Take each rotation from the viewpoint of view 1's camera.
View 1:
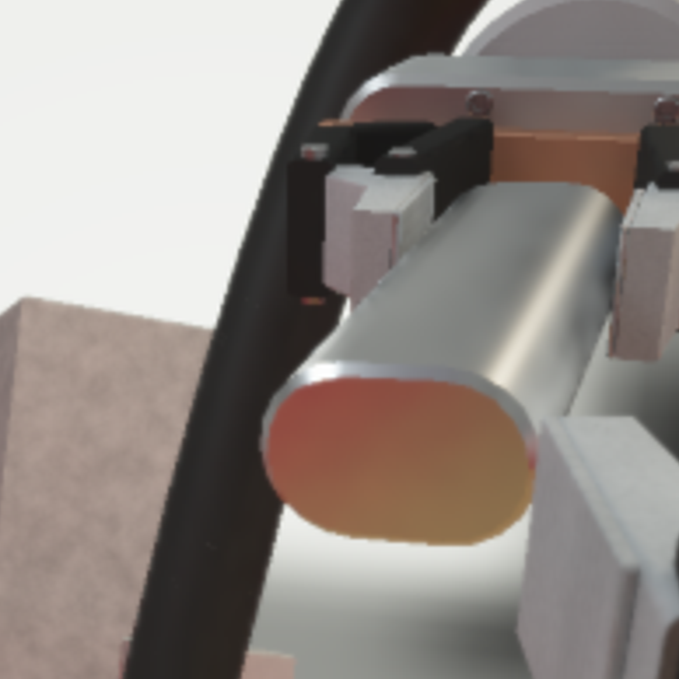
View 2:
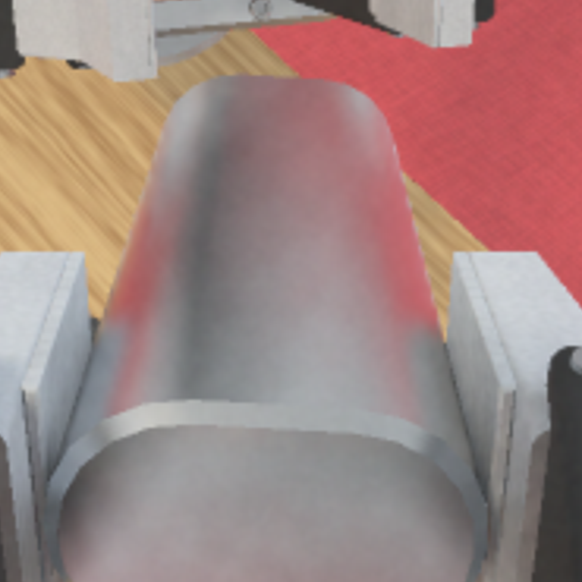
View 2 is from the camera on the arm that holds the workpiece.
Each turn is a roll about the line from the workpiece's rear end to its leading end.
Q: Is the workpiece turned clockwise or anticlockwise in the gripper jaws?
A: Anticlockwise
